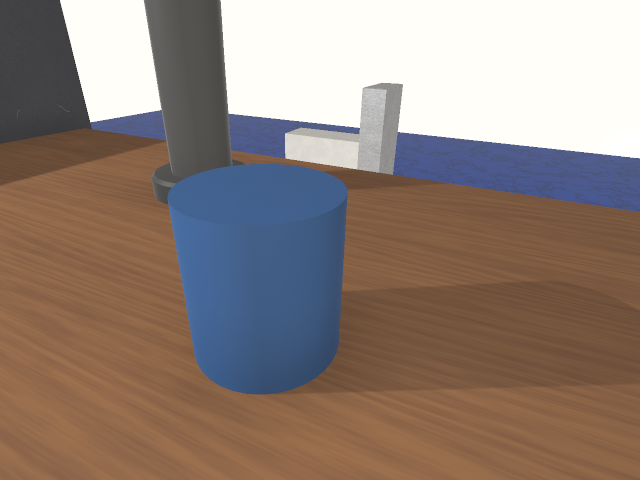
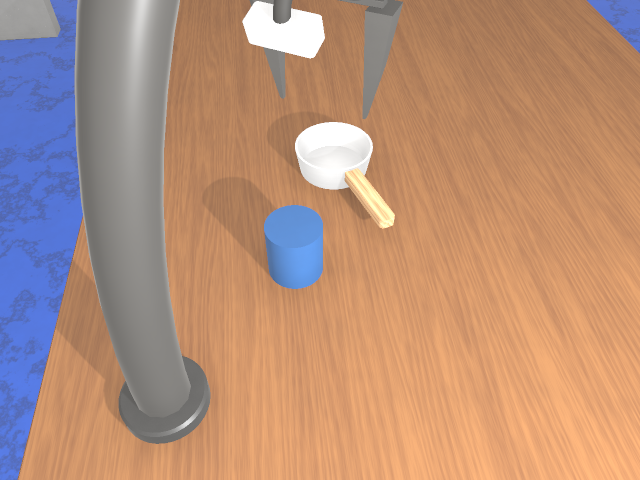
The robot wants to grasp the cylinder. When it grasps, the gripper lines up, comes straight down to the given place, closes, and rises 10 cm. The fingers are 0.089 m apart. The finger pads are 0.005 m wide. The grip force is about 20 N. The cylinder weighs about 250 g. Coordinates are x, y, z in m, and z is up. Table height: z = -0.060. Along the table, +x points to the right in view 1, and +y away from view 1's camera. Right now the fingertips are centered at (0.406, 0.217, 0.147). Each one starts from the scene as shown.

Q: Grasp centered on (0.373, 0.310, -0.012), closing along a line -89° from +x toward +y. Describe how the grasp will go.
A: A finger hits the cylinder on the way in.

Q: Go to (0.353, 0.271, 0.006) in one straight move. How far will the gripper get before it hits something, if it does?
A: About 0.150 m

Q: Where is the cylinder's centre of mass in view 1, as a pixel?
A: (264, 270)

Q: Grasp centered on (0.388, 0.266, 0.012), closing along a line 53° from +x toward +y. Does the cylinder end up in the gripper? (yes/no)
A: yes

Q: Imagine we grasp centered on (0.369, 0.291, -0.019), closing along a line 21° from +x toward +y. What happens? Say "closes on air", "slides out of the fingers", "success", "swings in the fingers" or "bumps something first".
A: slides out of the fingers

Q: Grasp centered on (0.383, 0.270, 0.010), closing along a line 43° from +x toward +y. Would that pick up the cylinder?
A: Yes.
